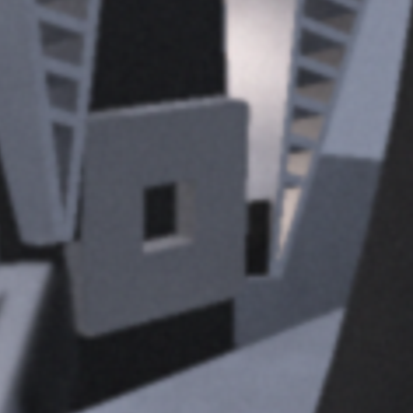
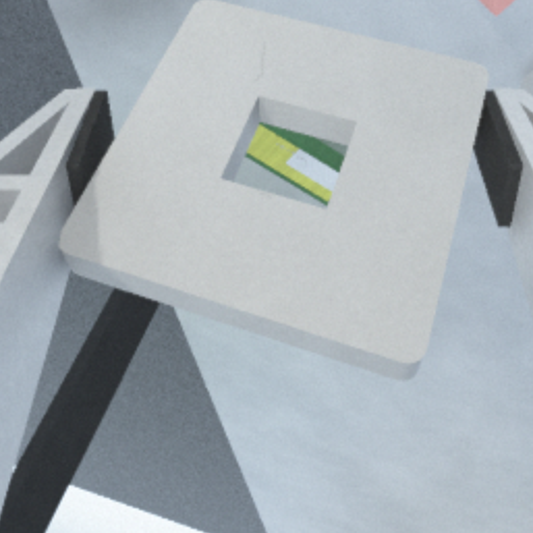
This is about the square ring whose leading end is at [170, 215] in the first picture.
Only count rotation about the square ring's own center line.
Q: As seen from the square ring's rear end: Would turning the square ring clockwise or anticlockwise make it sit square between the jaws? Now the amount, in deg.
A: 18 degrees anticlockwise
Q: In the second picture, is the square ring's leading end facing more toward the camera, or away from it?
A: away
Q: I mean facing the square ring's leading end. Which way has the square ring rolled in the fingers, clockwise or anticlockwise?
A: anticlockwise
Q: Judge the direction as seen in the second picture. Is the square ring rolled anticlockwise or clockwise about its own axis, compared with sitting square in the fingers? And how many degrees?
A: 18 degrees clockwise
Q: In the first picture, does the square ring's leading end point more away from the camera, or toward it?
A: toward
